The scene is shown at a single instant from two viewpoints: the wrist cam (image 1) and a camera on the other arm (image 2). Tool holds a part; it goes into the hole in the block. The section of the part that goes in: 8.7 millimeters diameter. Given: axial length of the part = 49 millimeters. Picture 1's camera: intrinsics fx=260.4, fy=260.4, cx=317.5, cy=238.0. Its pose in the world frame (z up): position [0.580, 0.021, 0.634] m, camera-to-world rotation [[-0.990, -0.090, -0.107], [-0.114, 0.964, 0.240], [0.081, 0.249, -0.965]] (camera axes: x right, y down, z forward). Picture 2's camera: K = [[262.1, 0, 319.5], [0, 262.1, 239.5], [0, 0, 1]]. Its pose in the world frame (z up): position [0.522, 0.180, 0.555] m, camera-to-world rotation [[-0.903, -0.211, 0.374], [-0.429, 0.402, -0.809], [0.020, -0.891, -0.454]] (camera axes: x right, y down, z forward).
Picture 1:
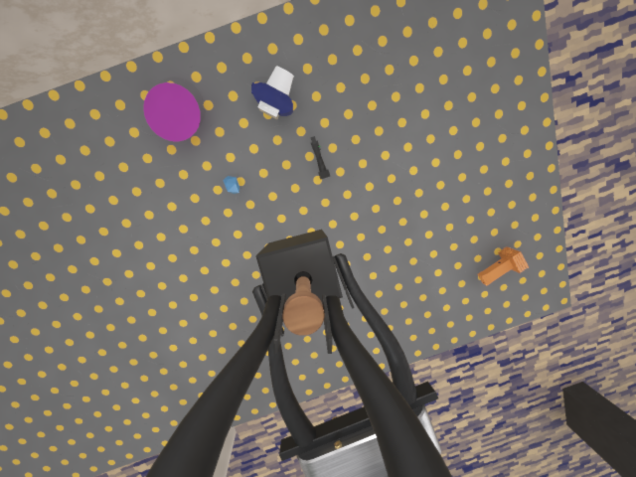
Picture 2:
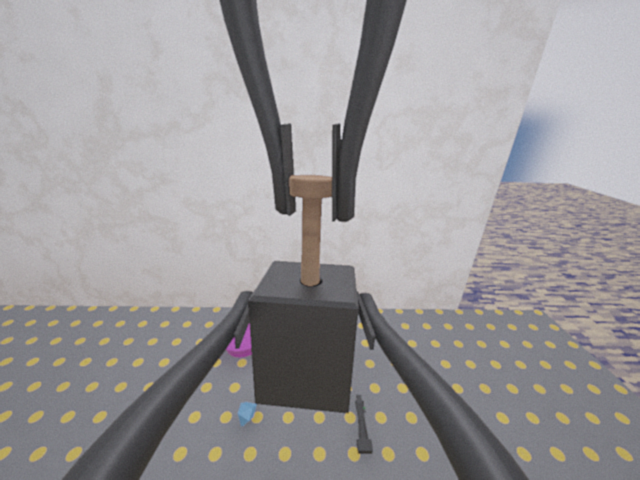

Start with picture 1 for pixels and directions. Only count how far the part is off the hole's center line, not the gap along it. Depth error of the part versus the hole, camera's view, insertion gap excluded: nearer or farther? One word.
farther

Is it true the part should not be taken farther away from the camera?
Yes
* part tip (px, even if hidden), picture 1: x=303, y=283
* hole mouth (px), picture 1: x=303, y=280
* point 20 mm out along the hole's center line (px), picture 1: x=302, y=290
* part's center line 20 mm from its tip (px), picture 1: x=303, y=294
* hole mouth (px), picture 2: x=311, y=280
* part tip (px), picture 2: x=310, y=281
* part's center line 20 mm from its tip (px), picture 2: x=311, y=242
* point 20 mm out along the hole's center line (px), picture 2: x=312, y=241
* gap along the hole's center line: 0 mm
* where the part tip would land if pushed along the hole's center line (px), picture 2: x=310, y=282
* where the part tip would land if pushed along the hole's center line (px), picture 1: x=303, y=282
